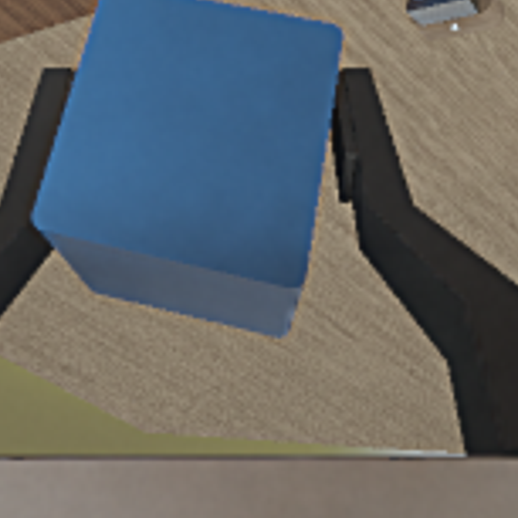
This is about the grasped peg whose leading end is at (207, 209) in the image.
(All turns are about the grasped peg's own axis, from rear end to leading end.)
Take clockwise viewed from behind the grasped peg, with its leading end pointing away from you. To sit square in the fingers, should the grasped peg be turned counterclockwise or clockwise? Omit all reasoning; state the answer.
Counterclockwise
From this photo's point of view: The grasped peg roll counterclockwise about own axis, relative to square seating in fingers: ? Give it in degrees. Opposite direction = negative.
-13
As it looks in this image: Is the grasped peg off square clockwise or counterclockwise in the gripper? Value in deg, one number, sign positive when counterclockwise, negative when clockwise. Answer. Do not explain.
-13
